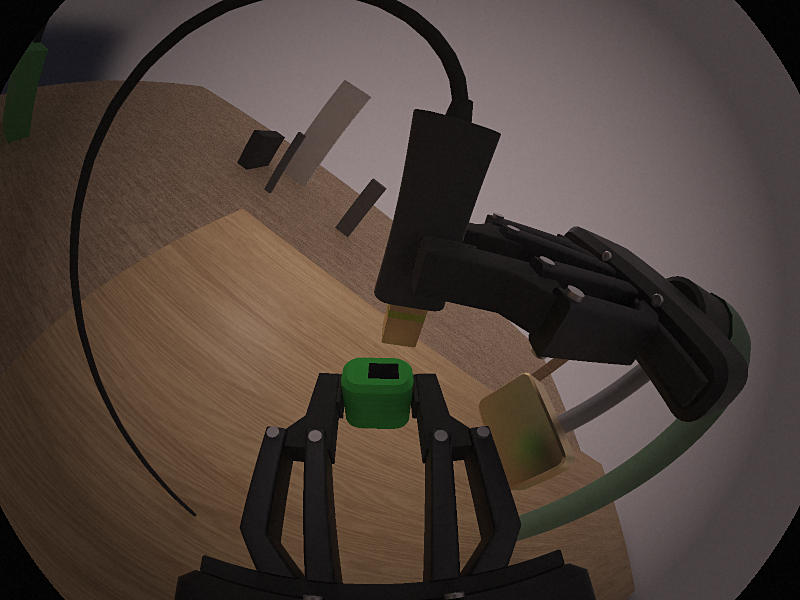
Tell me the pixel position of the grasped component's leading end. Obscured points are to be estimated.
(398, 337)
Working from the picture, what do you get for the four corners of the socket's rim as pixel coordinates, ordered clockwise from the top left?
(369, 363), (398, 363), (399, 379), (367, 378)
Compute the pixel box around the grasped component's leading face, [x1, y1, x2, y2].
[382, 327, 414, 347]
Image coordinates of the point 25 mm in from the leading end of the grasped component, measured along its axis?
(416, 273)
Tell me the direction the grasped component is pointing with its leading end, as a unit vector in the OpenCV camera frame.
[-0.21, 0.81, 0.54]
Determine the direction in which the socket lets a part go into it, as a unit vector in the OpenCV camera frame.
[-0.05, 0.88, 0.47]
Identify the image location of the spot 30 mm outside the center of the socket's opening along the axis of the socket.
(385, 303)
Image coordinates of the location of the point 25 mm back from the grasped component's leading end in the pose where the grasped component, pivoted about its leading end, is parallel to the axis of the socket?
(402, 269)
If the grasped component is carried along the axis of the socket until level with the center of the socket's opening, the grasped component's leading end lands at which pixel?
(396, 376)
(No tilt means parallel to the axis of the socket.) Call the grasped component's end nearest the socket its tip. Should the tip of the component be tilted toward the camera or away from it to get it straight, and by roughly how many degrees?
Toward the camera, 5°
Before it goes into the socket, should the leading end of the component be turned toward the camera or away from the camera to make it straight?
toward
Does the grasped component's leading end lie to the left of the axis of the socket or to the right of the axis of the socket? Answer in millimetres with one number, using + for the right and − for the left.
4.9
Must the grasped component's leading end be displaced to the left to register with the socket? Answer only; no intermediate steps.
yes
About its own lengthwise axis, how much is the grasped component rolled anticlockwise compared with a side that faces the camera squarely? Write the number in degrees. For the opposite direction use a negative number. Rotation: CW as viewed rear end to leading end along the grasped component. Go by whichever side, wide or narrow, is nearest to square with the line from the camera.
11
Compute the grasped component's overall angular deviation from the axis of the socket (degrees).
11
